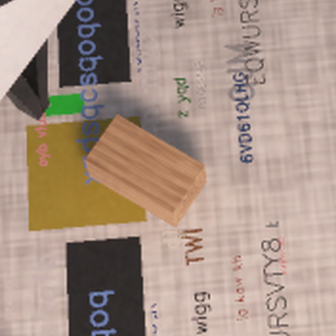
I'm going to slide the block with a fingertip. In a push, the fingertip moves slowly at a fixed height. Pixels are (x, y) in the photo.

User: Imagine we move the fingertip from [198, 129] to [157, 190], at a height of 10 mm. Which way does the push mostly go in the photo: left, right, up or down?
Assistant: down

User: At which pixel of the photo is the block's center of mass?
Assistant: [146, 170]

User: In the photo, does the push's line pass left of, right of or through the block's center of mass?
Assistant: Right of it

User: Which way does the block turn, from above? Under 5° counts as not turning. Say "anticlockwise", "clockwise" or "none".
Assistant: clockwise
